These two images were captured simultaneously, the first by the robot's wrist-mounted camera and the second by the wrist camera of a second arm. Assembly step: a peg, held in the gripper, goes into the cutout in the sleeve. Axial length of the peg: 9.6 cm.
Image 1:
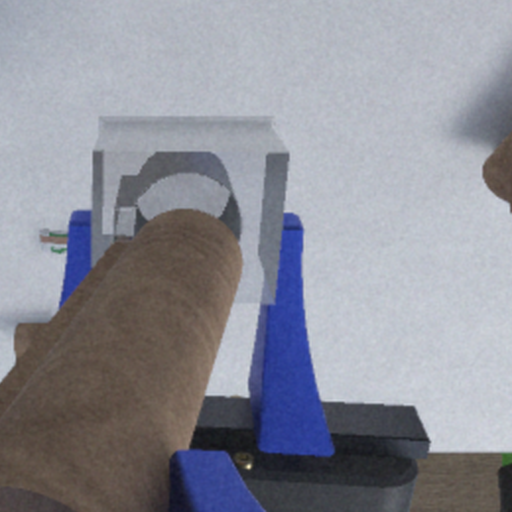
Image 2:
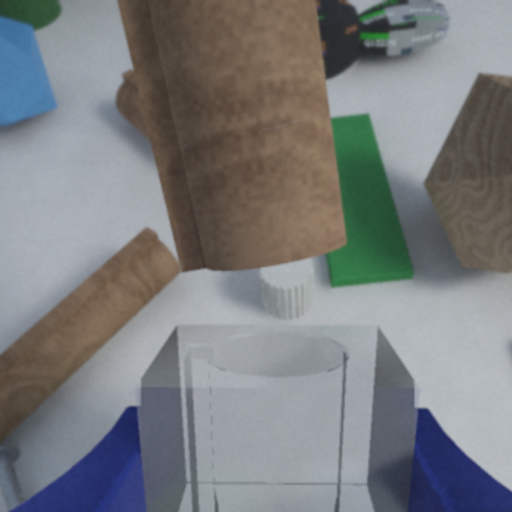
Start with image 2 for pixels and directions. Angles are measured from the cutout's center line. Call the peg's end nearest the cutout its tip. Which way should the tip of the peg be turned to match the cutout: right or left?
Left

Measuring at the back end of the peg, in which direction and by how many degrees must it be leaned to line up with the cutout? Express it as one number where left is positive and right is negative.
-10°

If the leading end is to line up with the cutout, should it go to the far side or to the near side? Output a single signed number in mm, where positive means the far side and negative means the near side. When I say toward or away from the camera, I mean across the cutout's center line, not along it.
2.1

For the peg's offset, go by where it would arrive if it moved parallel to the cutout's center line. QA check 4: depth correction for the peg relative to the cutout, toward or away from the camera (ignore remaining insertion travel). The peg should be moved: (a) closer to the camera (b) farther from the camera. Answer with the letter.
b

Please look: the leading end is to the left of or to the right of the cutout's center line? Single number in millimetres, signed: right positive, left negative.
-0.2

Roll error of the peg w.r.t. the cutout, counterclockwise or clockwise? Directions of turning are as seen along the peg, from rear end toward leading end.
clockwise
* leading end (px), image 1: (185, 263)
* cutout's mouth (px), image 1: (185, 229)
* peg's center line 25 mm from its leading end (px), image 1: (161, 310)
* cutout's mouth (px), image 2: (276, 350)
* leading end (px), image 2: (275, 253)
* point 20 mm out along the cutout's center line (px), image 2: (277, 226)
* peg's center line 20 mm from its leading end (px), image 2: (250, 110)
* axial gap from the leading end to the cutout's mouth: 16.2 mm
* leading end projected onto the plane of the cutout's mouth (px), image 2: (275, 355)
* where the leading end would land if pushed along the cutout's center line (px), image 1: (183, 238)

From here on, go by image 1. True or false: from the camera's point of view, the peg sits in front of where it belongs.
False

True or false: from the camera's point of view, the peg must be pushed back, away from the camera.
False
